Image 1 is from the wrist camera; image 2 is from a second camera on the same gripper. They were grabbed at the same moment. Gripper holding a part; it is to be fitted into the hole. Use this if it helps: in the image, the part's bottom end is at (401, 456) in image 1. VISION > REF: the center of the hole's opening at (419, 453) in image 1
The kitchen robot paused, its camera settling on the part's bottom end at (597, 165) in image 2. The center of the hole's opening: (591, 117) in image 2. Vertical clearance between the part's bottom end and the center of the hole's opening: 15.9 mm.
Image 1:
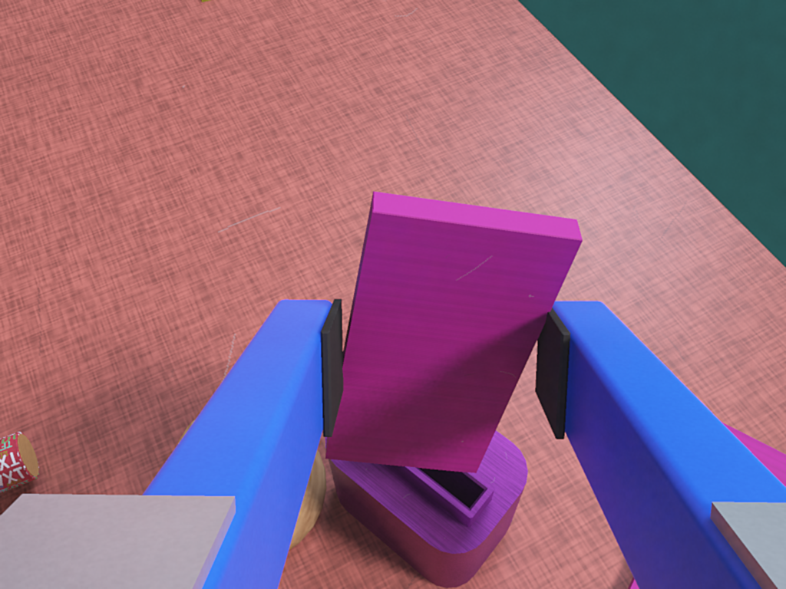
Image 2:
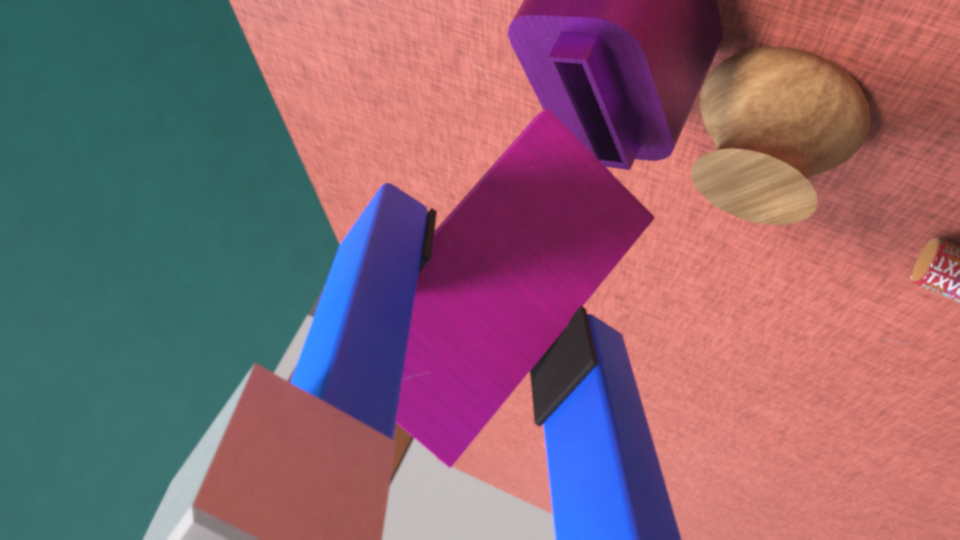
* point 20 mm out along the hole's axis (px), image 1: (420, 426)
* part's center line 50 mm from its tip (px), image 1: (439, 336)
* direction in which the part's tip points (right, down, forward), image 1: [-0.17, 0.70, 0.70]
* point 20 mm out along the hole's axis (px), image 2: (563, 173)
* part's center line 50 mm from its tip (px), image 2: (478, 305)
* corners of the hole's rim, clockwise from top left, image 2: (556, 63), (580, 65), (622, 164), (600, 161)
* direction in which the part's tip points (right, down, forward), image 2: [0.64, -0.74, 0.19]
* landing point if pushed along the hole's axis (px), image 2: (619, 119)
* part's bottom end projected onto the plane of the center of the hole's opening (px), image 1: (401, 476)
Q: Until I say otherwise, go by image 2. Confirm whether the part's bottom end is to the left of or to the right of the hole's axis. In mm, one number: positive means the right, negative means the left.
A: 7.3
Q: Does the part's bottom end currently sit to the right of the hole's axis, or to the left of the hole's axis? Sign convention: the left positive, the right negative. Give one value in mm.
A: -7.3
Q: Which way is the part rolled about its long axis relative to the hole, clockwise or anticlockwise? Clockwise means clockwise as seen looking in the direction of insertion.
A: anticlockwise
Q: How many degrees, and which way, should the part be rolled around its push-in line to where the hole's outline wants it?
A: 39° clockwise.
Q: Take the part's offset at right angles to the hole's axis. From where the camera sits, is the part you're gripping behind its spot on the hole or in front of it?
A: In front
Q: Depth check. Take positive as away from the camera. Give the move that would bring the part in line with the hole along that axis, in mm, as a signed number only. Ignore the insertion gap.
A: +5.0
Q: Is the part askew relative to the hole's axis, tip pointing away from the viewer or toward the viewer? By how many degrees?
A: toward, 8°
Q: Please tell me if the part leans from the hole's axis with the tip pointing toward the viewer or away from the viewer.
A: toward
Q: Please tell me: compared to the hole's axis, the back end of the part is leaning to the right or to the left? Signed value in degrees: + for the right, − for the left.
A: -14
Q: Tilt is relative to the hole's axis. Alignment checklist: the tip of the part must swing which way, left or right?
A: left
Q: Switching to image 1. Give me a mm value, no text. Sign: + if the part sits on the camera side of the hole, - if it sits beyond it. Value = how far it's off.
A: 7.1
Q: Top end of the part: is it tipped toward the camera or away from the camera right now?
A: away
